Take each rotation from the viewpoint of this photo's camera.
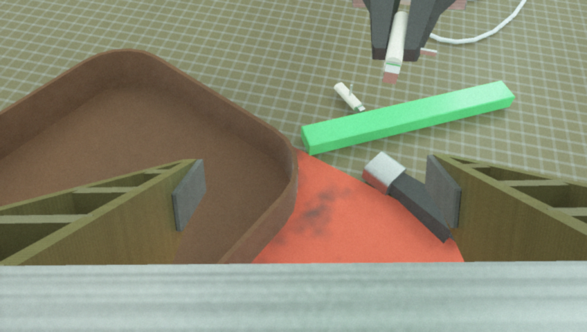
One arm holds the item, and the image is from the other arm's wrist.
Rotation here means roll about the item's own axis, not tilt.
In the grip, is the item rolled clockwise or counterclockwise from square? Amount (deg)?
9.3 deg clockwise

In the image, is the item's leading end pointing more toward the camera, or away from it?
Toward
